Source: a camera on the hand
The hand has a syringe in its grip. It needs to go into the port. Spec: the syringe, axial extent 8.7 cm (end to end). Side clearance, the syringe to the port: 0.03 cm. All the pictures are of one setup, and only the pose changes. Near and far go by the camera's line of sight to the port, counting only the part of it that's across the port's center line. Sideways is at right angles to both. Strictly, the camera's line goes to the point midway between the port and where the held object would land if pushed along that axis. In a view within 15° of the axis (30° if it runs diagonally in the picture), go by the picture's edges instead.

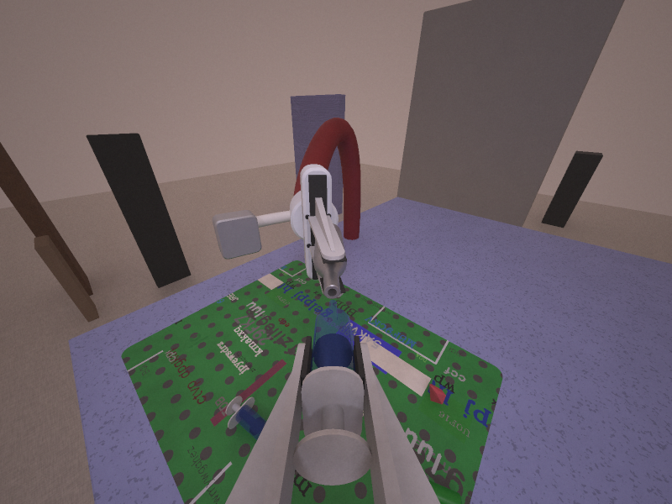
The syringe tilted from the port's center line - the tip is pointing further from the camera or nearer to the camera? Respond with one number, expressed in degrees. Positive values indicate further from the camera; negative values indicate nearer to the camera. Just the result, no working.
7
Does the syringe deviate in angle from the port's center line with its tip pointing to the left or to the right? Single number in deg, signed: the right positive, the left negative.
2
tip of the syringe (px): [332, 302]
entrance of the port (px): [332, 292]

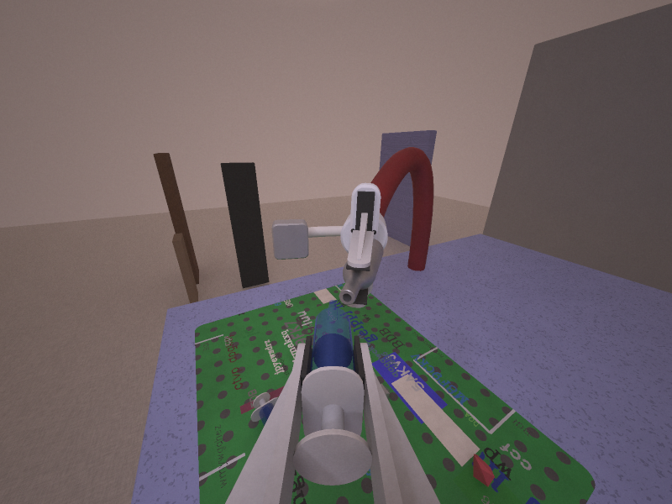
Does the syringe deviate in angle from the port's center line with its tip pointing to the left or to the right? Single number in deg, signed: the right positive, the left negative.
-16
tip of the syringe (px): [332, 302]
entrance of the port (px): [347, 297]

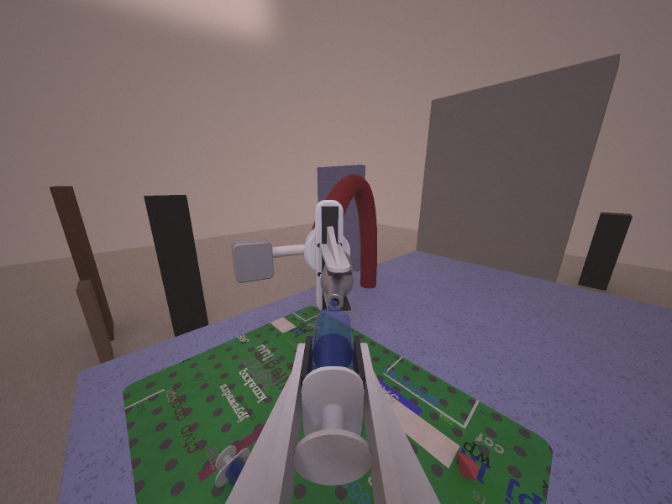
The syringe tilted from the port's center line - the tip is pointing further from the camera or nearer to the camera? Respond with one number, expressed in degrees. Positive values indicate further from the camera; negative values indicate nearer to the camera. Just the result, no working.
-7
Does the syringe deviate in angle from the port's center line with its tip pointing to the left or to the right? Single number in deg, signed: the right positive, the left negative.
-3
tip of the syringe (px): [332, 302]
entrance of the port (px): [334, 302]

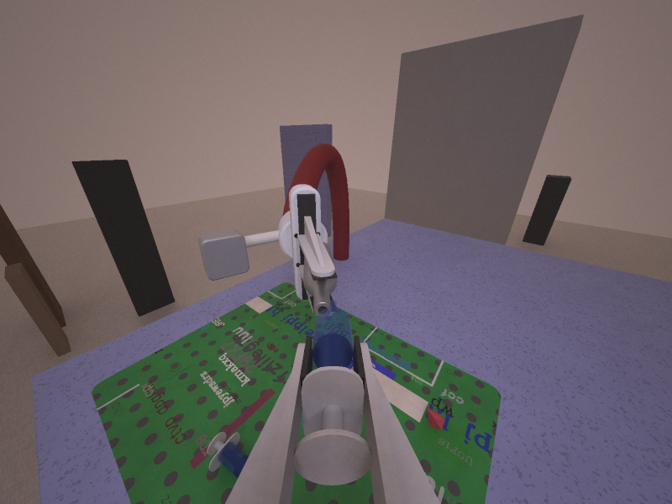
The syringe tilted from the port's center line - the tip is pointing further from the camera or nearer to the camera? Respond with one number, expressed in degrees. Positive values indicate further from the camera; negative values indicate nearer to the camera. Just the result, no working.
2
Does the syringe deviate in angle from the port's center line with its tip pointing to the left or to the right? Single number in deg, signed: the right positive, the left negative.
5
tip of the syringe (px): [332, 302]
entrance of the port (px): [322, 310]

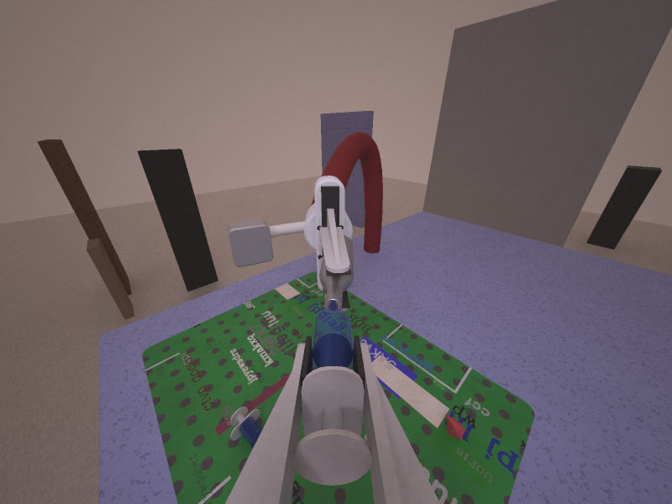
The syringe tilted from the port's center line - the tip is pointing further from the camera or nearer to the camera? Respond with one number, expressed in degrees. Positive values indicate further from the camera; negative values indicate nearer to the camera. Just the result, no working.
4
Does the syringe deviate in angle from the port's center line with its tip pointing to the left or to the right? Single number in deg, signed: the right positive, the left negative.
-4
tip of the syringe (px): [332, 302]
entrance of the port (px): [333, 306]

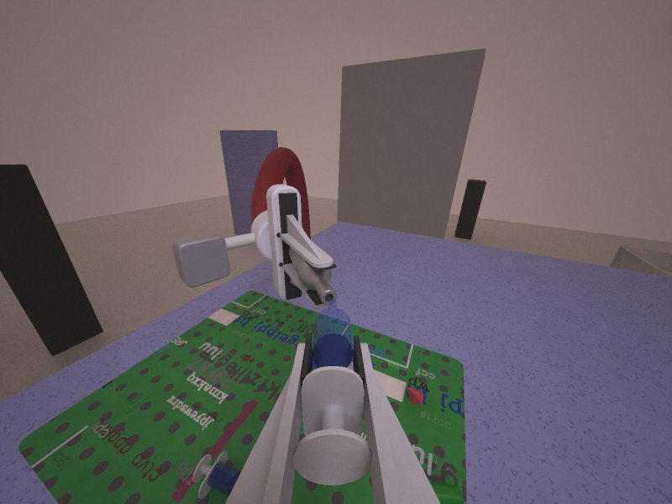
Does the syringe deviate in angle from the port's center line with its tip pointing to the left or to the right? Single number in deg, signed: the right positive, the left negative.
16
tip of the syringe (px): [332, 302]
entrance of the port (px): [329, 297]

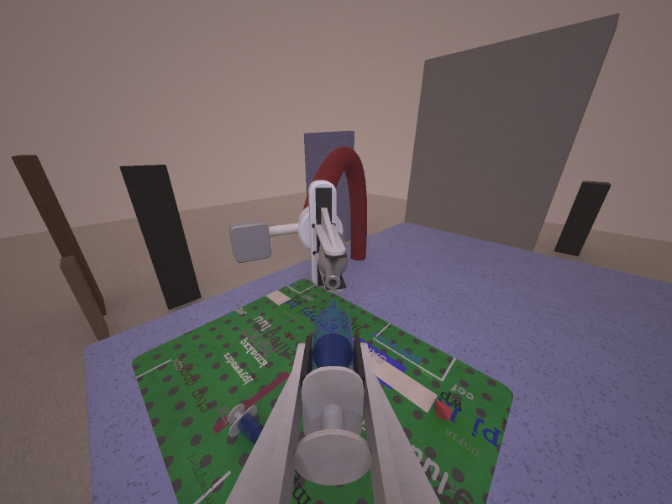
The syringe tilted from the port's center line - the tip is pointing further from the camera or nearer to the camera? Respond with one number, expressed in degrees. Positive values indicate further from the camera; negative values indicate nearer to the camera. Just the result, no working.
0
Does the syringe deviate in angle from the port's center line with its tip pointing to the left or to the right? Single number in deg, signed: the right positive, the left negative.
0
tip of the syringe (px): [332, 302]
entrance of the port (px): [332, 283]

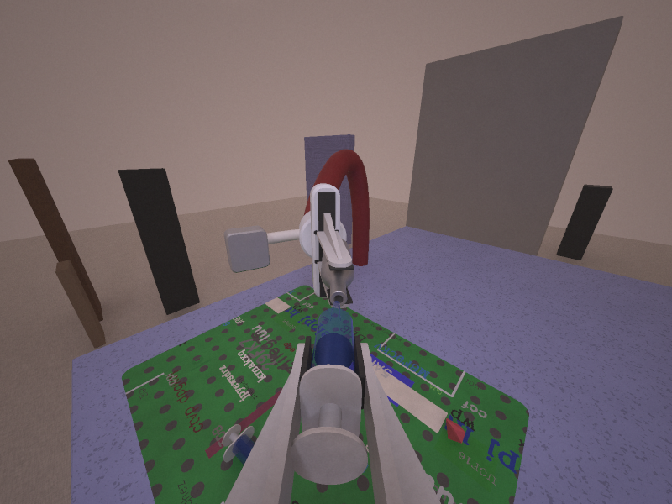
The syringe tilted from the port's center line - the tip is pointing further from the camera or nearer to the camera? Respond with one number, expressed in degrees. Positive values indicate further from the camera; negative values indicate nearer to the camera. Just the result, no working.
0
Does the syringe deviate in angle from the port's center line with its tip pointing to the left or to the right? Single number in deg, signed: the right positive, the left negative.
2
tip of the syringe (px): [336, 303]
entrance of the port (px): [338, 299]
